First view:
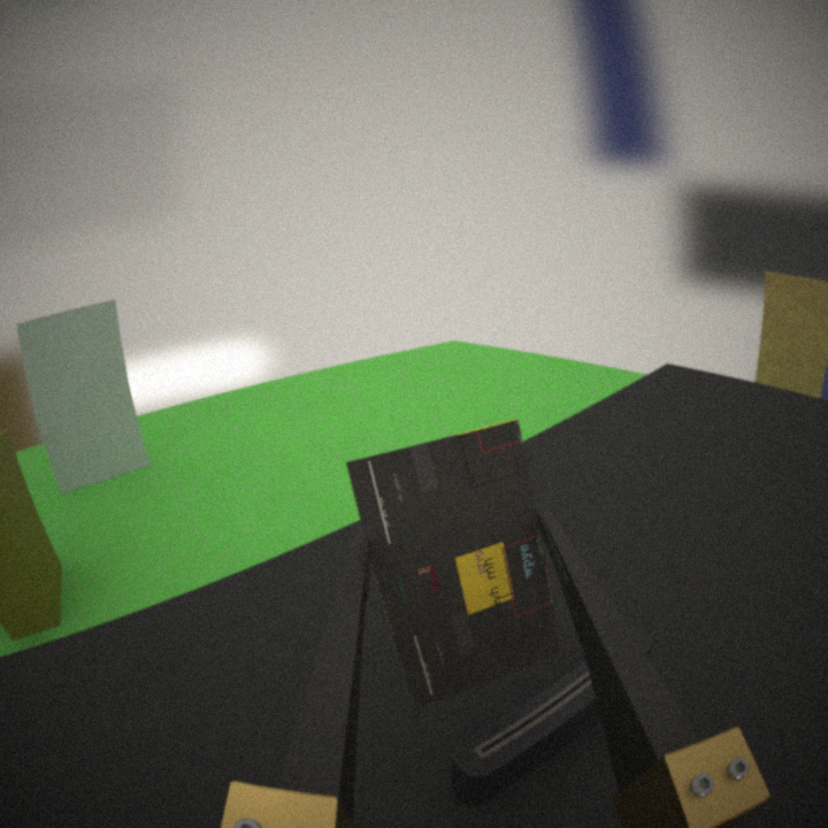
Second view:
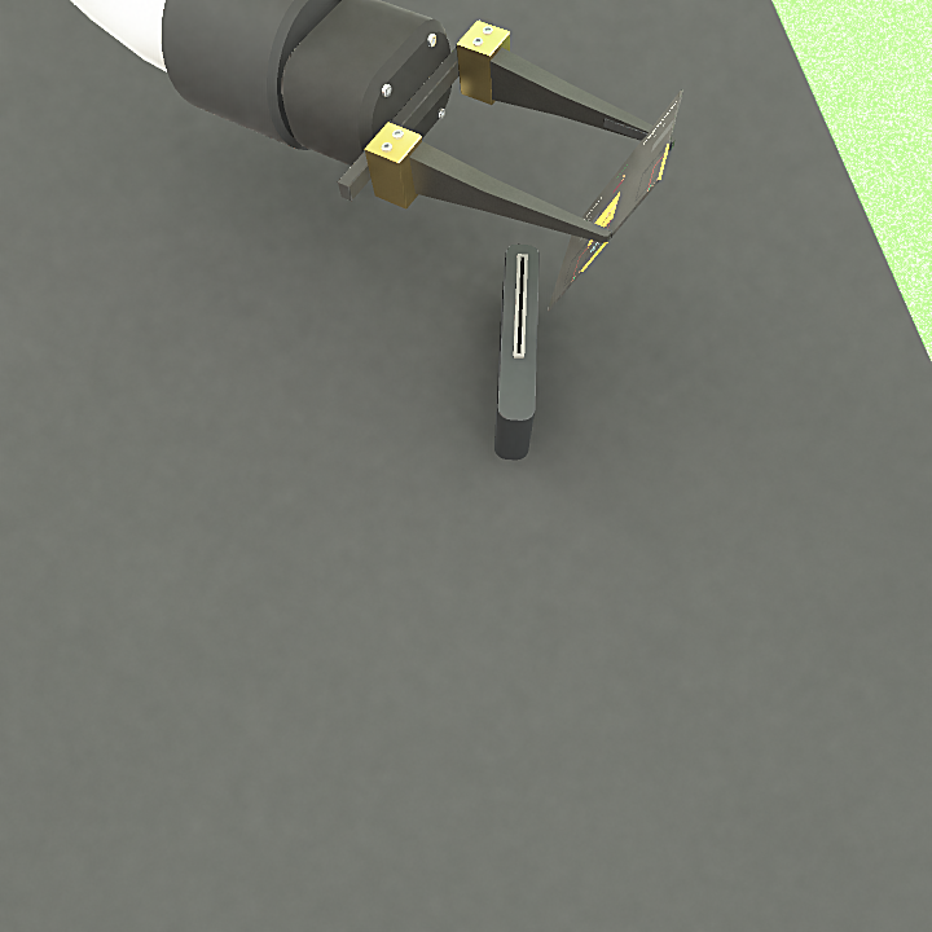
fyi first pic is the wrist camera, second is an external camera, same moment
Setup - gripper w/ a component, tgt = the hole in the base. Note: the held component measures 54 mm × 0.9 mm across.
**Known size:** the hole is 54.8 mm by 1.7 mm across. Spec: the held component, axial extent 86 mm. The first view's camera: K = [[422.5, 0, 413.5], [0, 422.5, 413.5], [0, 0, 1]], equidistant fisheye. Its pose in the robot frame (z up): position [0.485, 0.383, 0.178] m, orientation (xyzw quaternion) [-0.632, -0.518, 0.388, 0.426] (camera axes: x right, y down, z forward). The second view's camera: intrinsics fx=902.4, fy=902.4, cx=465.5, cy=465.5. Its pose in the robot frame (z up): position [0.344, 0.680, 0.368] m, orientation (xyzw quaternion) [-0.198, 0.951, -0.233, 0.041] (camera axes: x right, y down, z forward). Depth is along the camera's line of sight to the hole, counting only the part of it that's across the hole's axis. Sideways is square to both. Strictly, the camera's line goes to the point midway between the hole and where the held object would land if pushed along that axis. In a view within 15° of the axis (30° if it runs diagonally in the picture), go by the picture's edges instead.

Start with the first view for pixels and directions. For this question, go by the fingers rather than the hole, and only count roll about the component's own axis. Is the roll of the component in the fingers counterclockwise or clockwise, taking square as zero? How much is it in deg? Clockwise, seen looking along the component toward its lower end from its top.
Counterclockwise, 12 degrees
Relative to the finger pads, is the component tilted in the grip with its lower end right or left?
Right
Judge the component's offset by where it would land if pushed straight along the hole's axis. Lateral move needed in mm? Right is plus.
21.2 mm
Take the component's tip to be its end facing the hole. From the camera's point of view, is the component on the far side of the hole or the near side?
The far side
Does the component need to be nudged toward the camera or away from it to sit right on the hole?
Toward it
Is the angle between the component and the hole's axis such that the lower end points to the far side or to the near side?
Near side
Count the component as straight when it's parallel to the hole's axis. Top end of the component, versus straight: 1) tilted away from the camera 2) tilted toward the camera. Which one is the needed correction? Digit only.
2
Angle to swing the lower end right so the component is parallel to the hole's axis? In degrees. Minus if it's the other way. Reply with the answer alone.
-16
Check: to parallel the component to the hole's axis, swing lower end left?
Yes
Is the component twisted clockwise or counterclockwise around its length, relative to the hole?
Clockwise
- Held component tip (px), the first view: [490, 681]
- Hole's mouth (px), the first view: [545, 710]
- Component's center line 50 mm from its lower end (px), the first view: [462, 554]
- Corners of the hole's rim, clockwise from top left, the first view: [481, 748], [594, 671], [597, 673], [484, 751]
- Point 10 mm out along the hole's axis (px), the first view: [549, 696]
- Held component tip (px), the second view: [561, 268]
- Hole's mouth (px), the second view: [520, 303]
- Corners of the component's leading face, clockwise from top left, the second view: [573, 229], [574, 230], [549, 309], [547, 308]
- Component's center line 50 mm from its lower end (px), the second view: [620, 195]
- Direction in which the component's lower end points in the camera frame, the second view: [-0.39, 0.40, 0.83]
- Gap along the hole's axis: 11.2 mm
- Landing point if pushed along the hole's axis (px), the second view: [559, 284]
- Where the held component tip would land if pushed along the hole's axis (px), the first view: [488, 697]
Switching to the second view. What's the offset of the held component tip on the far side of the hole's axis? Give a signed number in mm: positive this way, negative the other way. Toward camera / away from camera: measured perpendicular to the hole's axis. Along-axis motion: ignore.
+13.9
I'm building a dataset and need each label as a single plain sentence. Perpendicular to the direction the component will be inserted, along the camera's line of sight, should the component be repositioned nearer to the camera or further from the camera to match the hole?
It should be repositioned nearer to the camera.
